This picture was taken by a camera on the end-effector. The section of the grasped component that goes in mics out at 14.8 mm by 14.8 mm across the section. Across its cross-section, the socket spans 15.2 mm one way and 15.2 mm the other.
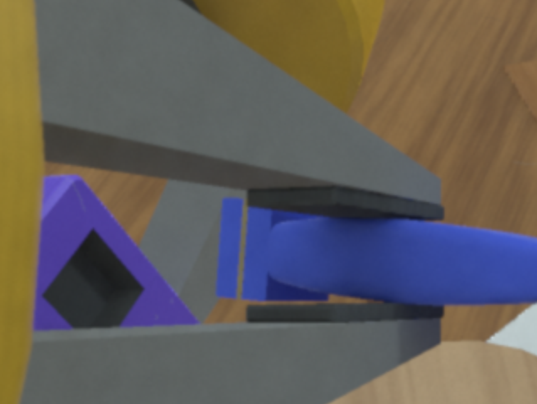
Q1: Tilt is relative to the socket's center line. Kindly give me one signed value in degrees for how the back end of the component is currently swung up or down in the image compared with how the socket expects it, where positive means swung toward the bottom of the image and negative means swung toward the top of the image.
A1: +6°

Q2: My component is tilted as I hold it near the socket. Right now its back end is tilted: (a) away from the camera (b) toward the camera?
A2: b

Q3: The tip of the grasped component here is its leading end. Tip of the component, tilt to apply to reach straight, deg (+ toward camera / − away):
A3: 3°

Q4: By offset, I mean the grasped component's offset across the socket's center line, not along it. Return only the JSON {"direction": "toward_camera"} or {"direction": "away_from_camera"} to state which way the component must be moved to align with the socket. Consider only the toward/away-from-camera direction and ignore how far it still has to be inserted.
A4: {"direction": "away_from_camera"}

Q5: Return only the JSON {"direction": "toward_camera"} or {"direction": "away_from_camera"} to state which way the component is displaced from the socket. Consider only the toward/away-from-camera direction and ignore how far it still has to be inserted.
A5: {"direction": "toward_camera"}
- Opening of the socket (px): (96, 292)
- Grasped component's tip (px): (251, 249)
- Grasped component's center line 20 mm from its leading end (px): (359, 257)
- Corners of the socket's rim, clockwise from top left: (92, 227), (144, 288), (99, 356), (41, 295)
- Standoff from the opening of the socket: 32 mm
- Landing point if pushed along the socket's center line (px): (91, 255)
